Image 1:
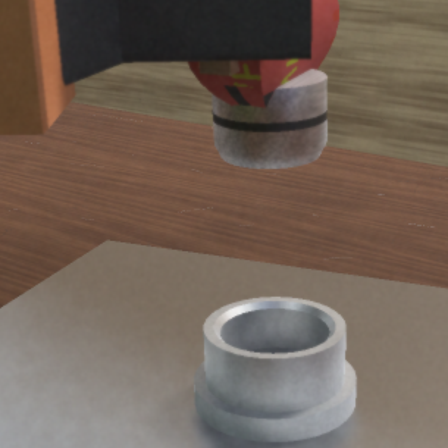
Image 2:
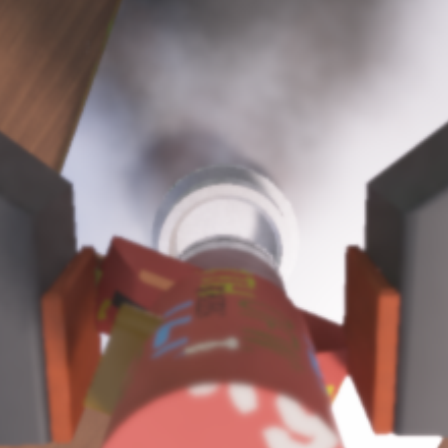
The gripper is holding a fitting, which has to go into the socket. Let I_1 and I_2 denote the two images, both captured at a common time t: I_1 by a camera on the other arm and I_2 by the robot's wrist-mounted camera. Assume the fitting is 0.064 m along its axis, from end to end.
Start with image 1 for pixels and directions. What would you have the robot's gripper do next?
It's lined up and straight, so slide it straight in.
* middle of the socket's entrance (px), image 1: (274, 325)
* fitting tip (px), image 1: (270, 154)
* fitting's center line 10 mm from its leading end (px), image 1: (269, 88)
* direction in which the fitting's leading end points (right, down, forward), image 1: [0.01, 0.90, 0.44]
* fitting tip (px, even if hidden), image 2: (224, 290)
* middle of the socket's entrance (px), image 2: (225, 251)
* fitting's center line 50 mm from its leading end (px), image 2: (224, 431)
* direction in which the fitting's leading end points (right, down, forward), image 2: [-0.04, -0.28, 0.96]
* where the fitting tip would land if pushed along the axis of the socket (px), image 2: (223, 248)
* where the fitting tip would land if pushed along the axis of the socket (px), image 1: (271, 326)
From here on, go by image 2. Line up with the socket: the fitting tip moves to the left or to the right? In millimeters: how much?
right, 0.3 mm
